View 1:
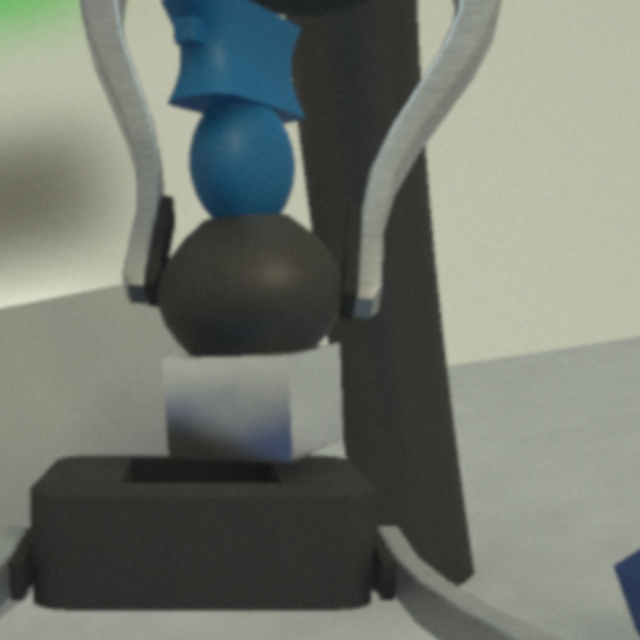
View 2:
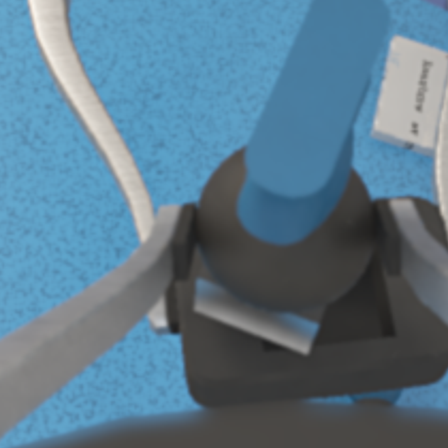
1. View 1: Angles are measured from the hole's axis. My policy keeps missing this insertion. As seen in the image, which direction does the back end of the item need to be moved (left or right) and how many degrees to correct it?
Right, 4 degrees
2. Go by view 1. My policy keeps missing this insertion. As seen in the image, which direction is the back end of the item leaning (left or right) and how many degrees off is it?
Left, 4 degrees
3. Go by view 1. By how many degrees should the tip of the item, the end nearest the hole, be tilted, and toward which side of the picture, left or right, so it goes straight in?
4° to the left
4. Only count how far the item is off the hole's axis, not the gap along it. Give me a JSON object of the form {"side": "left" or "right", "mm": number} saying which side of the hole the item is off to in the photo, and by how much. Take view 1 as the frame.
{"side": "right", "mm": 9.9}
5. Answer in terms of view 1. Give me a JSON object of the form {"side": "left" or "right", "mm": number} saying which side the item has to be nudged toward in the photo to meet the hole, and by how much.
{"side": "left", "mm": 9.9}
